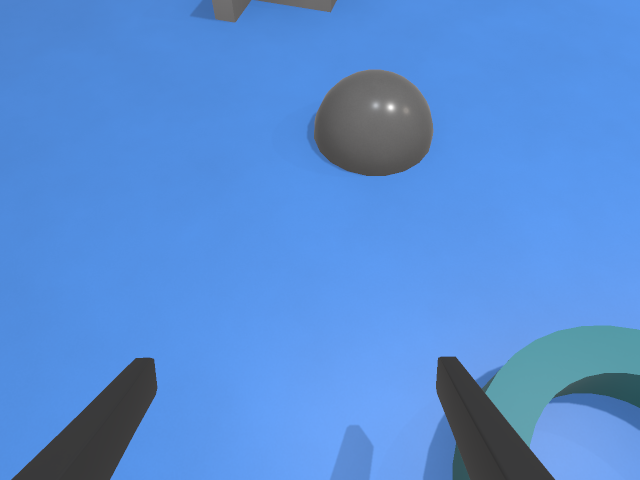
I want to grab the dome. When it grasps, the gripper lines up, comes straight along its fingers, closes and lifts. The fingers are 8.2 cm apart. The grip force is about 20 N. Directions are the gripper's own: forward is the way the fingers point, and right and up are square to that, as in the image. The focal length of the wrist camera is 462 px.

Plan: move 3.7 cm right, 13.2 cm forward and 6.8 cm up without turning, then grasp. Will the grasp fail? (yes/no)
no
